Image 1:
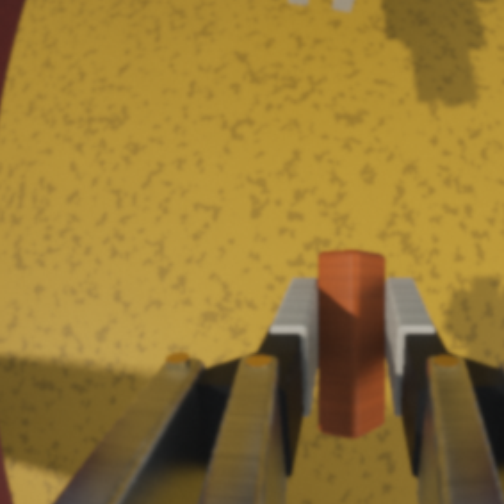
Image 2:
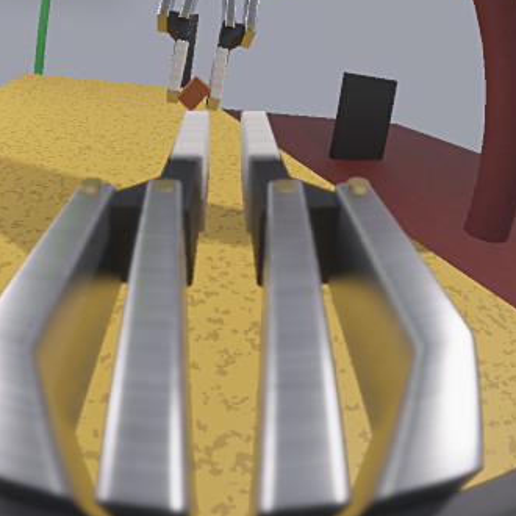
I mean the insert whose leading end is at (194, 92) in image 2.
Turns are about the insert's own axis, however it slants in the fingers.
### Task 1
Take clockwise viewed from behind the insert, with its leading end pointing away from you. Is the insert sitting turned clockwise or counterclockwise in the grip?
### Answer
counterclockwise

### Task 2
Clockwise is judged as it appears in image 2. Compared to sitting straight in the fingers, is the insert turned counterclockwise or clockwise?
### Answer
clockwise

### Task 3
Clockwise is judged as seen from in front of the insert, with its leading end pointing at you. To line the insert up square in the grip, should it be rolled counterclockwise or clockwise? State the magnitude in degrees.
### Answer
counterclockwise, 31.3 degrees

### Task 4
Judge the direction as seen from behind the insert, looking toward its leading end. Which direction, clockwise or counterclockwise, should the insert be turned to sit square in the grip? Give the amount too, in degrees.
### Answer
clockwise, 31.3 degrees
